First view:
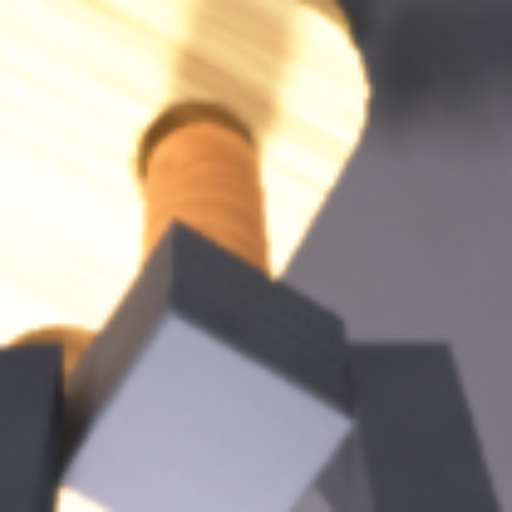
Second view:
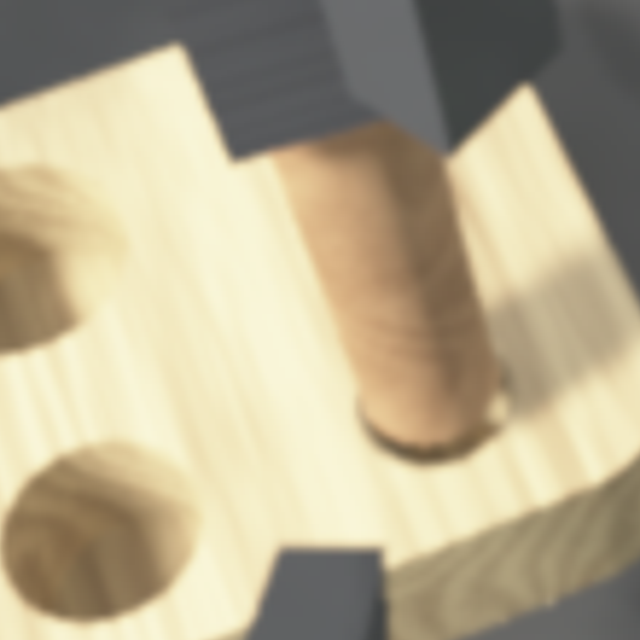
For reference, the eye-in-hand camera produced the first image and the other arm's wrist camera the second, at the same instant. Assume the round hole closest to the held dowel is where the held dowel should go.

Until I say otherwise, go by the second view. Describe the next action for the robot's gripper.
Shift the held dowel 1.3 mm away from the camera. Then push it straight in.
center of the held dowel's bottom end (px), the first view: [205, 180]
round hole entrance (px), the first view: [196, 161]
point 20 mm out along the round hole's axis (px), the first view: [195, 213]
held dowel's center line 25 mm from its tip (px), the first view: [205, 250]
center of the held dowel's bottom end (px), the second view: [430, 382]
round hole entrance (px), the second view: [435, 398]
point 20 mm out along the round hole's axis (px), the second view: [401, 292]
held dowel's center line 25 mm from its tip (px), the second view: [385, 239]
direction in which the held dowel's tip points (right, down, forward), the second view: [0.04, 0.46, 0.88]
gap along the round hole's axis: 5.4 mm
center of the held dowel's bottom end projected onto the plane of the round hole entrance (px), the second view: [438, 409]
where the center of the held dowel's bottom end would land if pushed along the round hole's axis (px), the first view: [205, 167]

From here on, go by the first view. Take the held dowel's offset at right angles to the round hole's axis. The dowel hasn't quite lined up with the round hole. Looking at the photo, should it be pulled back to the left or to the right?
It should be pulled back to the left.

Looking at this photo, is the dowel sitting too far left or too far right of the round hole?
It's sitting too far right.
